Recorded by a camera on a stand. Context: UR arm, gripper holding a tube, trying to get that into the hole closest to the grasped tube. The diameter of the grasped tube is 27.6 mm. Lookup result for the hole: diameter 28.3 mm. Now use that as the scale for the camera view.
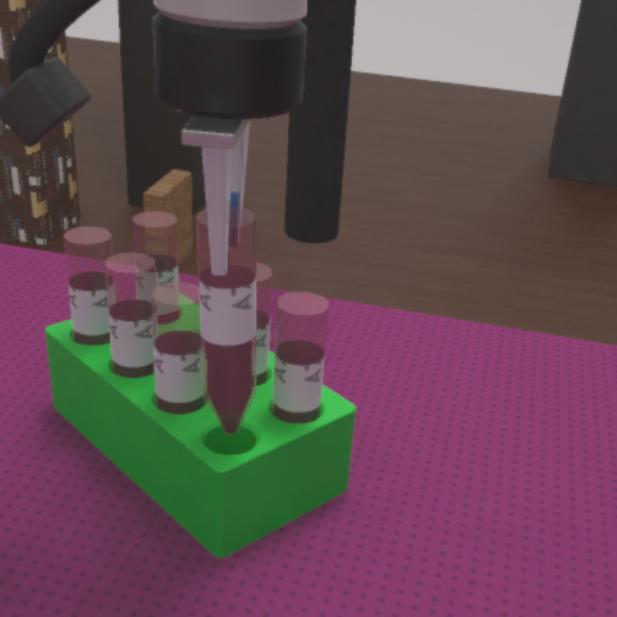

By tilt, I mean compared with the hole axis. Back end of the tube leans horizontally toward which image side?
Left
